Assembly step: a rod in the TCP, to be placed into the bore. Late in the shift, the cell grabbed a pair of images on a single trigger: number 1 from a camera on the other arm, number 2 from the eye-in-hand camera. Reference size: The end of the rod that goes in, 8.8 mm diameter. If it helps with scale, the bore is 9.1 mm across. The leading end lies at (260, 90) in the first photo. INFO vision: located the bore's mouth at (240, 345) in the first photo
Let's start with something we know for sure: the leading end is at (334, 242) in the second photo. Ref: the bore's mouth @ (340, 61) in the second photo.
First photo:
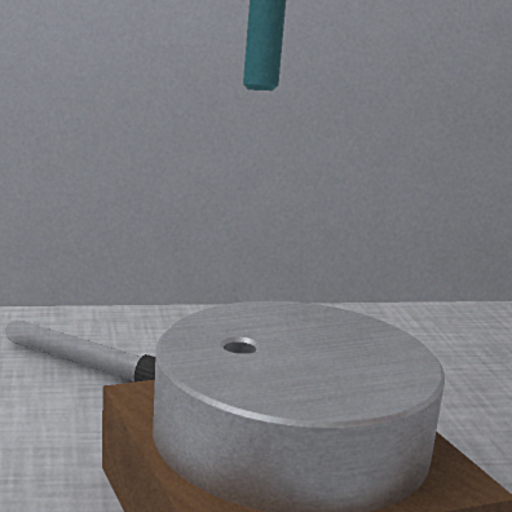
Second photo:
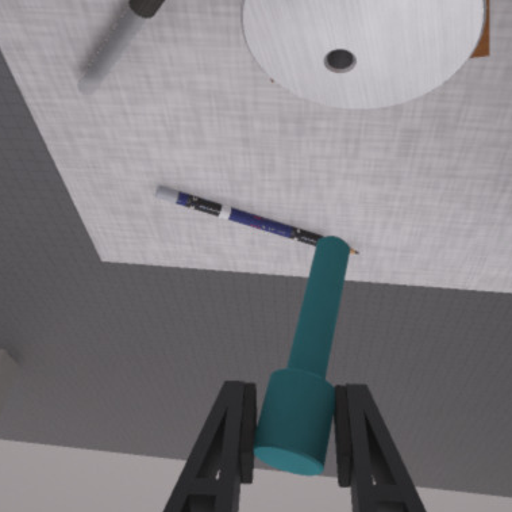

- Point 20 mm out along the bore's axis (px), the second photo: (338, 103)

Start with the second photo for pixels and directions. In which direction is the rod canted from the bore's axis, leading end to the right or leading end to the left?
Right

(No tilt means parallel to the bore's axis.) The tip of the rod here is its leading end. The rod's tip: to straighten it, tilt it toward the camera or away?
Toward, by 3°.

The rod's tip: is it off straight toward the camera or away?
Away, by 3°.
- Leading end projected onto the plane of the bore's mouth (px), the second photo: (340, 61)
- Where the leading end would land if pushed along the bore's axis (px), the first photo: (240, 345)
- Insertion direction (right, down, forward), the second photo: [0.11, -0.73, 0.67]
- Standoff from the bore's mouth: 70.2 mm
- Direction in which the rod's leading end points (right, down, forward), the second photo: [0.26, -0.68, 0.68]

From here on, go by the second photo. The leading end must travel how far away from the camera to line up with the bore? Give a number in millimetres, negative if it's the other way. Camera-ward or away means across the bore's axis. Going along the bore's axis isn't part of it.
0.1
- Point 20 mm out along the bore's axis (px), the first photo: (245, 278)
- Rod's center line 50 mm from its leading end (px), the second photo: (289, 447)
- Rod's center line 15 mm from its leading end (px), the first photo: (265, 27)
